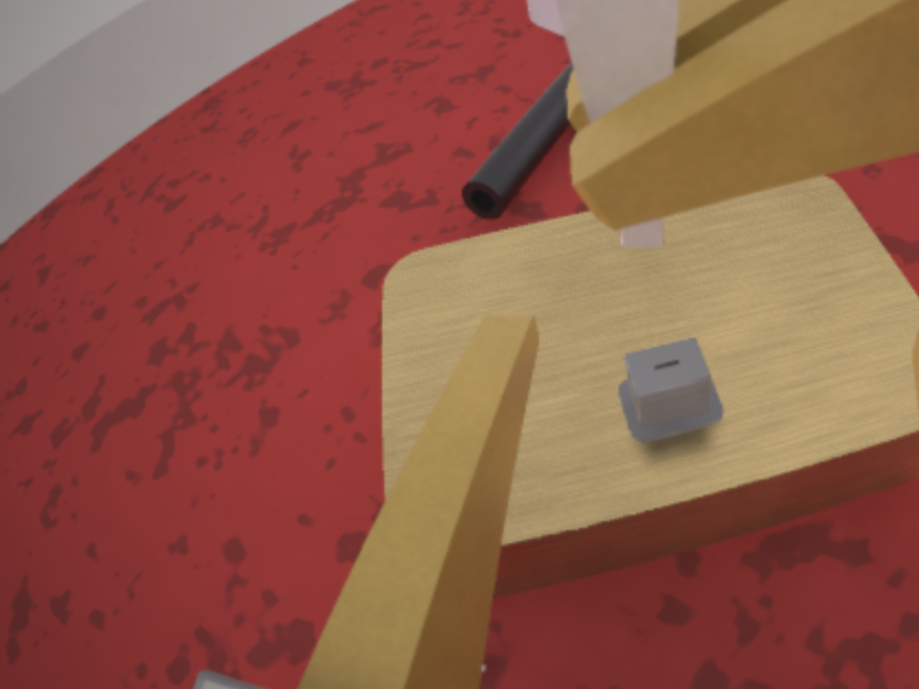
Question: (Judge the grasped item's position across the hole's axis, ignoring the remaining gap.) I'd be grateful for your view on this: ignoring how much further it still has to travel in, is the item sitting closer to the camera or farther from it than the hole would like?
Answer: closer
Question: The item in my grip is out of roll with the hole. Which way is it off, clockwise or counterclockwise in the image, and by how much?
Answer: Clockwise, by 16°.
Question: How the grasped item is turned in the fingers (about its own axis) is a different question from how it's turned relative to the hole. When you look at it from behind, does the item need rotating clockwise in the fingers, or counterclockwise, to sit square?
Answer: counterclockwise
